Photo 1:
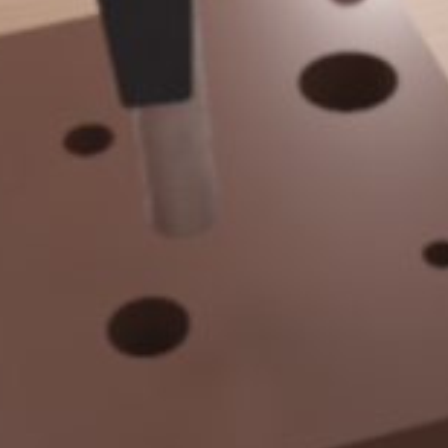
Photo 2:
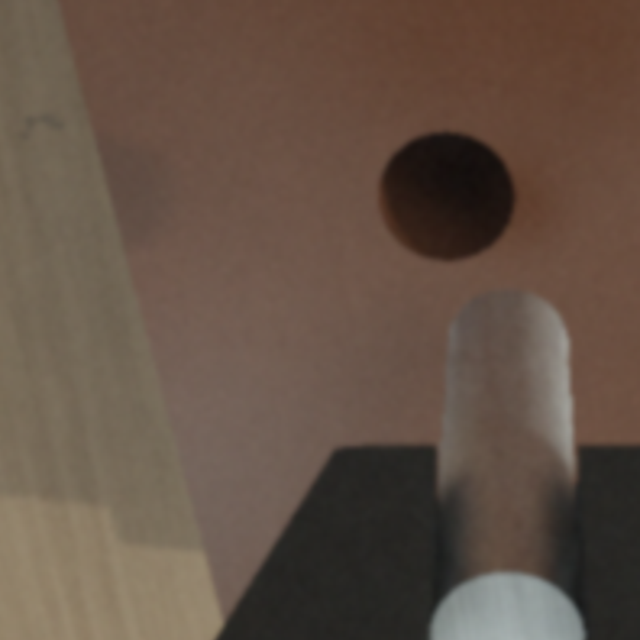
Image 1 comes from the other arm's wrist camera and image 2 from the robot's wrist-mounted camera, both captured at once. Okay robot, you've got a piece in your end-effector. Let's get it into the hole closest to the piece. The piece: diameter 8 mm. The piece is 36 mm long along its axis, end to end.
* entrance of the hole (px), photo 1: (148, 326)
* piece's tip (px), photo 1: (183, 214)
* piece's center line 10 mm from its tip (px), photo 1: (175, 146)
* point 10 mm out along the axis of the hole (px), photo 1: (139, 262)
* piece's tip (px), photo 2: (507, 343)
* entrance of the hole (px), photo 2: (446, 197)
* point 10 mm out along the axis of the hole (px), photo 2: (442, 253)
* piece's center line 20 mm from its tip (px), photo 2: (507, 490)
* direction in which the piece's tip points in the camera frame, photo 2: [0.00, -0.52, 0.85]
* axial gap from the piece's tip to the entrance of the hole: 12 mm
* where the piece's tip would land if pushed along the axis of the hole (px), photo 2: (507, 269)
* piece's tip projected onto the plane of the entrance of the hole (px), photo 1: (193, 293)

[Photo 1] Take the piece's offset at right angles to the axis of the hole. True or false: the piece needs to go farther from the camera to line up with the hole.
False

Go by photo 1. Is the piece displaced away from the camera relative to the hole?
Yes

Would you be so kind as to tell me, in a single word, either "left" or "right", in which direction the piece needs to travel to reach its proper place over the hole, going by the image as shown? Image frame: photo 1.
left

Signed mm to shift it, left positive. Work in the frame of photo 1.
6 mm
